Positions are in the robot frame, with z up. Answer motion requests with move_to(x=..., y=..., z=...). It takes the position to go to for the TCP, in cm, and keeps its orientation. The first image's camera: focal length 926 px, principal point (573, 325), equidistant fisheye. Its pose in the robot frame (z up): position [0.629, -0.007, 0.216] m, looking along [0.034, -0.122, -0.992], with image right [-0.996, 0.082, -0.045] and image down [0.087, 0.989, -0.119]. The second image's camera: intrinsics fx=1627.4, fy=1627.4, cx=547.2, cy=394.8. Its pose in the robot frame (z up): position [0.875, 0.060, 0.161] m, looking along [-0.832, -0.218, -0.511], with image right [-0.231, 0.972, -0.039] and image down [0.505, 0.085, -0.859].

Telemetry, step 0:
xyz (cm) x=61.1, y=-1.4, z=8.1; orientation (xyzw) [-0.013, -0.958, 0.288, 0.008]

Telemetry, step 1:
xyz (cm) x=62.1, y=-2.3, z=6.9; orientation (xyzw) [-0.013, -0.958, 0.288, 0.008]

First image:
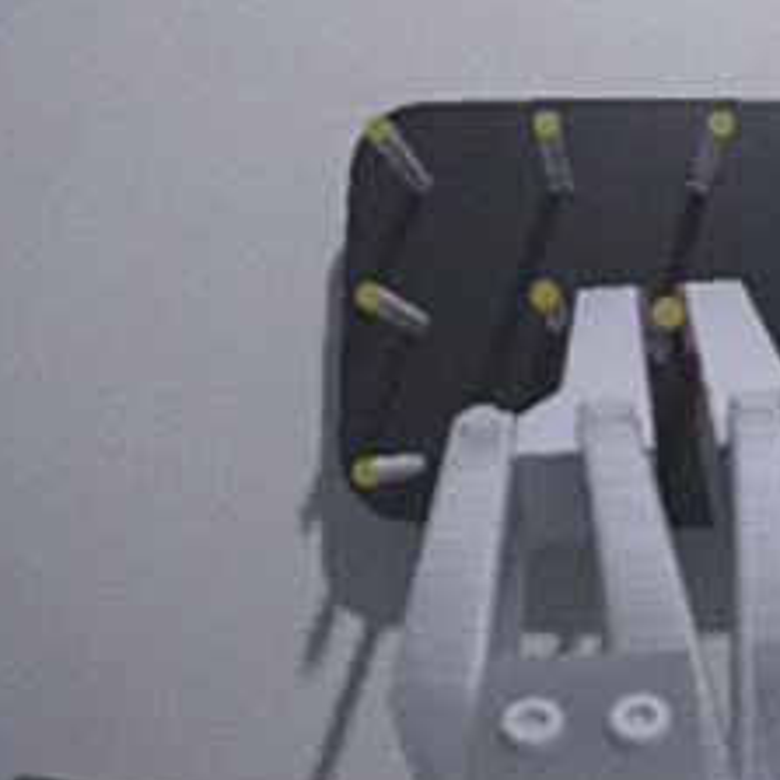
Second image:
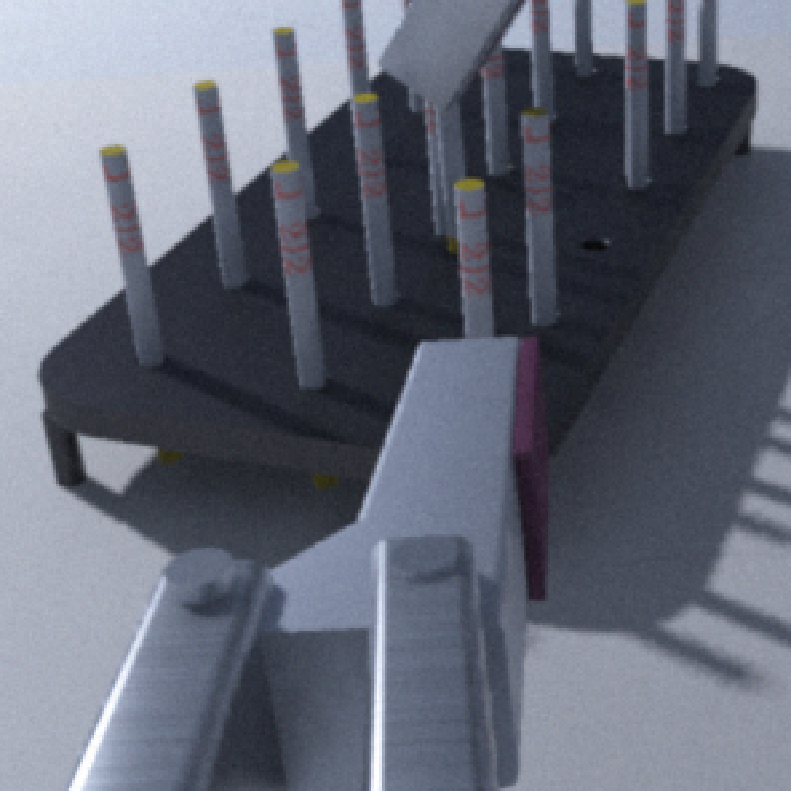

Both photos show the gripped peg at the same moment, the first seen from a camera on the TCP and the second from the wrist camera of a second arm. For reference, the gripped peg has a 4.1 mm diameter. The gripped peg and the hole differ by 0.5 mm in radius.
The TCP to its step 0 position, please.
move_to(x=61.1, y=-1.4, z=8.1)
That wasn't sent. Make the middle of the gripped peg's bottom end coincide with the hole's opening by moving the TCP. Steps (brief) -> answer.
Now at x=62.1, y=-2.3, z=6.9
Move by x=-0.8, y=2.3, z=-0.1
x: 62.1 - 0.8 = 61.3
y: -2.3 + 2.3 = 0.0
z: 6.9 - 0.1 = 6.8
Final answer: move_to(x=61.3, y=0.0, z=6.8)
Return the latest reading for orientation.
[-0.013, -0.958, 0.288, 0.008]
